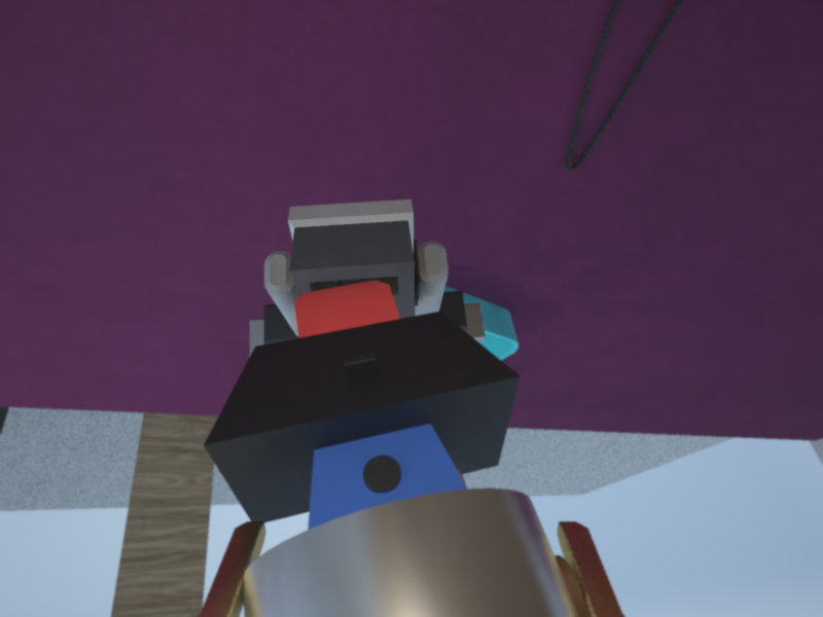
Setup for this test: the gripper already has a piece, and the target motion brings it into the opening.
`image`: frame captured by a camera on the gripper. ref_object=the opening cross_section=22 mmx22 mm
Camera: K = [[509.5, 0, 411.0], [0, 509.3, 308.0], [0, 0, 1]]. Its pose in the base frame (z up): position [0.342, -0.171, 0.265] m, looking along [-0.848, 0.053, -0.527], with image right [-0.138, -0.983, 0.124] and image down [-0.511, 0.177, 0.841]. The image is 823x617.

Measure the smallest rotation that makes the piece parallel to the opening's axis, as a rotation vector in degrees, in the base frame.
[-8, 2, 2]

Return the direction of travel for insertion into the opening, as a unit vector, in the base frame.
[-0.21, 0.00, -0.98]

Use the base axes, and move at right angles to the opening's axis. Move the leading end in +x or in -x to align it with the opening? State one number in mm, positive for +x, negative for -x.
-7.9

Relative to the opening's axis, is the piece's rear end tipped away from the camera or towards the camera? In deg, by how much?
0.4° away

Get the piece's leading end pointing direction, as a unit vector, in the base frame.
[-0.17, 0.15, -0.97]

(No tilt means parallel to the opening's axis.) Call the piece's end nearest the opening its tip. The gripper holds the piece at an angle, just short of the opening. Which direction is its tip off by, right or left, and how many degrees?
Left, 8.8 degrees

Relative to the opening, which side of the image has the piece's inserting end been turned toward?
Left

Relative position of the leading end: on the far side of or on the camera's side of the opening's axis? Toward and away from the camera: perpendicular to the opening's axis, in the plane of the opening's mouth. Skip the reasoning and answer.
Camera's side

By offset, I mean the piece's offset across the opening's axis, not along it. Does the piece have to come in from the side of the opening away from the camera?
No

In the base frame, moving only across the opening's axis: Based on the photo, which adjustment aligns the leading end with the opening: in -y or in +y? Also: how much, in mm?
1.6 mm -y

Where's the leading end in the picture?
x=344, y=310

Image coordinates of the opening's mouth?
x=357, y=310

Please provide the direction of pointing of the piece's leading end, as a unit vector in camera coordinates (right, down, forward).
[-0.24, -0.71, 0.67]

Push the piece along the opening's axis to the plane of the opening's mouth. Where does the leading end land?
x=344, y=290

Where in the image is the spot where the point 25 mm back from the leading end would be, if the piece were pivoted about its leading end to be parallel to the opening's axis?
x=344, y=395
